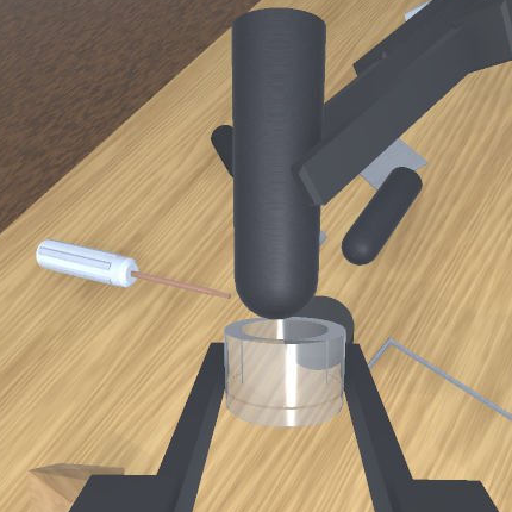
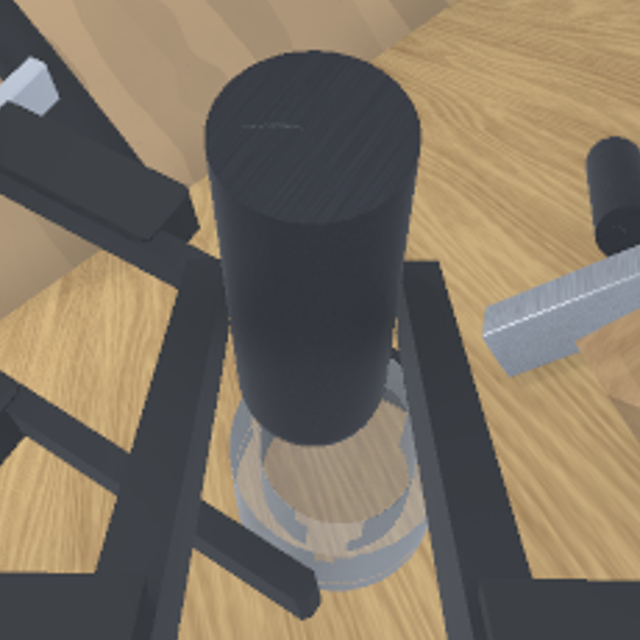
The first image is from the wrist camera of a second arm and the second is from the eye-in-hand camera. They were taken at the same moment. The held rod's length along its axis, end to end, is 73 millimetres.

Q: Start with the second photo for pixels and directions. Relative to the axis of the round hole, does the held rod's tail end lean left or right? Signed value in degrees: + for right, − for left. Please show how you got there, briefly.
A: Tip at (312, 399)
50 mm back along its center line: (312, 244)
If it were straight, that would be at (318, 244)
The difference has a component of 6.0 px left
At about 7.89 px/mm, that's 6.0 / 7.89 = 0.8 mm
Its tail end leans asin(0.8 / 50) = 1° that way, so its tip points right
Answer: -1
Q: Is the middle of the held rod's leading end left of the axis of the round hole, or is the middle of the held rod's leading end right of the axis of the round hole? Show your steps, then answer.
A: Tip at (312, 399), round hole at (338, 443)
Gap along the axis ≈ 4.6 mm
Pushed straight in, it lands at (311, 410)
Its miss has a component of 29.2 px left
Scale that way ≈ 5.93 px/mm
Offset = 29.2 / 5.93 = 4.9 mm
Answer: Left
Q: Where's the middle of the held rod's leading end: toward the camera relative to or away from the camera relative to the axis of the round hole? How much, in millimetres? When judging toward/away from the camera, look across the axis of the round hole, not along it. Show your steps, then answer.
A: The second photo: tip at (312, 399), round hole at (338, 443)
The first photo: tip at (276, 318), round hole at (284, 328)
Let g be the gap along the axis, d the offset away from the second photo's camera, and s the offset to the right in the second photo
s ≈ -4.9 mm
In the second photo it looks 6.6 mm out along the axis: 0.35 g + 0.94 d + 0.04 s = 6.6
In the first photo it looks 2.9 mm out along the axis: 0.97 g - 0.11 d + 0.2 s = 2.9
Solving: g = 4.6 mm, d = 5.5 mm
Answer: Away, 5.5 mm
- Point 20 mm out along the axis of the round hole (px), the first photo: (285, 261)
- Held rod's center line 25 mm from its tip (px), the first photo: (276, 228)
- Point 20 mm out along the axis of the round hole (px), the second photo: (343, 396)
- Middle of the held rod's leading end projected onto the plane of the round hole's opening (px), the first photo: (275, 333)
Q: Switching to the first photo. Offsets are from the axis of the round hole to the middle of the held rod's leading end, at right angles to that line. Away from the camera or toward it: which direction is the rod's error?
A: Toward the camera.
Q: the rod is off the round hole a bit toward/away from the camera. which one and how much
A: toward, 7.0 mm
